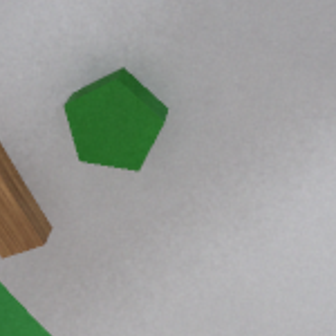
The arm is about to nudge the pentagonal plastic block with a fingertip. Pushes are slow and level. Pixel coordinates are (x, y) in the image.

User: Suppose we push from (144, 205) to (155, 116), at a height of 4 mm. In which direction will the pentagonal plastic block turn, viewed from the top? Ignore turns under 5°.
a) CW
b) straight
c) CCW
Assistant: c
